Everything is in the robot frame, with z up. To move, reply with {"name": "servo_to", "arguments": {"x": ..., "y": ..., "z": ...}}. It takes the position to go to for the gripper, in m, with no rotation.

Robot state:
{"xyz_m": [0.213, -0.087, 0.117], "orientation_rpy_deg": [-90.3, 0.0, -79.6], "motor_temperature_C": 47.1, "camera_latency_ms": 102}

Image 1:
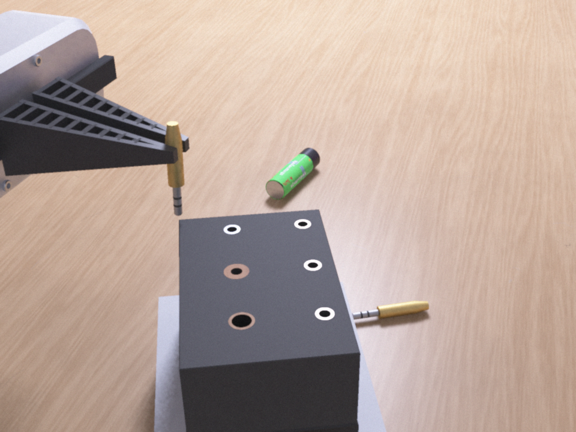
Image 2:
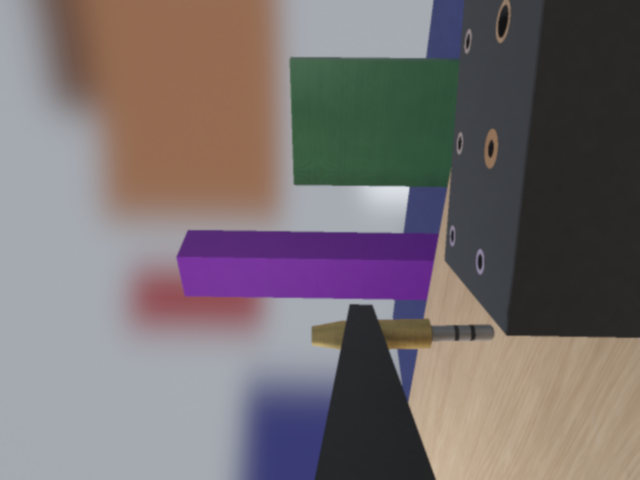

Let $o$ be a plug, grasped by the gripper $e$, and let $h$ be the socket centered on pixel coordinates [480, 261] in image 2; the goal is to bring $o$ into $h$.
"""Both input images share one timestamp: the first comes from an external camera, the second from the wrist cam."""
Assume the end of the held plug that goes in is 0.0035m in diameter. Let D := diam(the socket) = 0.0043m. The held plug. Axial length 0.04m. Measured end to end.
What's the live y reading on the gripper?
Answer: -0.087 m
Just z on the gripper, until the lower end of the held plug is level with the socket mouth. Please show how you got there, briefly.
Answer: Now at [0.213, -0.087, 0.117]
Move by [0.000, 0.000, -0.003]
x: 0.213 + 0.000 = 0.213
y: -0.087 + 0.000 = -0.087
z: 0.117 - 0.003 = 0.114
Answer: {"name": "servo_to", "arguments": {"x": 0.213, "y": -0.087, "z": 0.114}}
